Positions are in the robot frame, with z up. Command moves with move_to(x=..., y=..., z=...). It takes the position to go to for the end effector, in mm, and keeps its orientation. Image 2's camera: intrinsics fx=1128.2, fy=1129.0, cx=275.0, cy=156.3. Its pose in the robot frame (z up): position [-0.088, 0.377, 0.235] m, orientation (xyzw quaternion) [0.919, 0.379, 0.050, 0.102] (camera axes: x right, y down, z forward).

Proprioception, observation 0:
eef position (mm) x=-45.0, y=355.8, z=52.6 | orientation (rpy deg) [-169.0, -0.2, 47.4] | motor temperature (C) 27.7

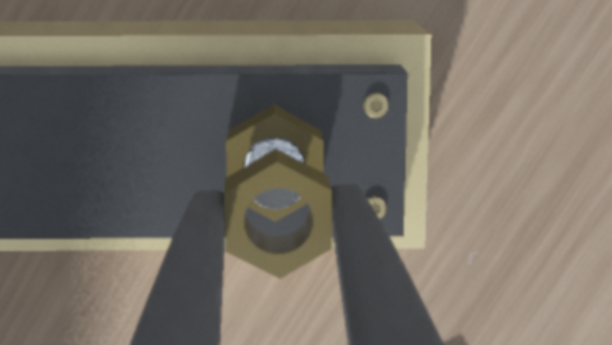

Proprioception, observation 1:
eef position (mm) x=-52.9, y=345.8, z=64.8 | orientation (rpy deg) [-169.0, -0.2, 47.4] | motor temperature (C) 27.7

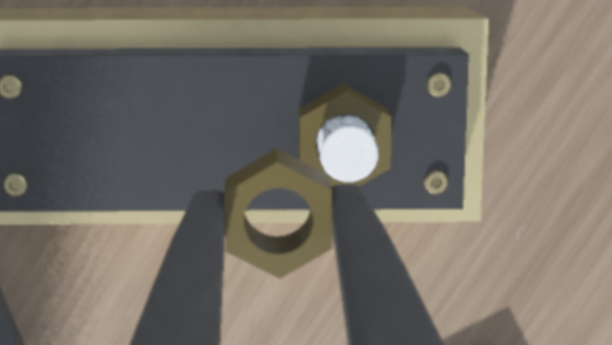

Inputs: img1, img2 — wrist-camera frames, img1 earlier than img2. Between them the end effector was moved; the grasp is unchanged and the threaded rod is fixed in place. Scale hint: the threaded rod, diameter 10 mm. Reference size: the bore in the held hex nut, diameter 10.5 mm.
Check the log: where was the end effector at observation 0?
x=-45.0, y=355.8, z=52.6
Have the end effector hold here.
move_to(x=-52.9, y=345.8, z=64.8)
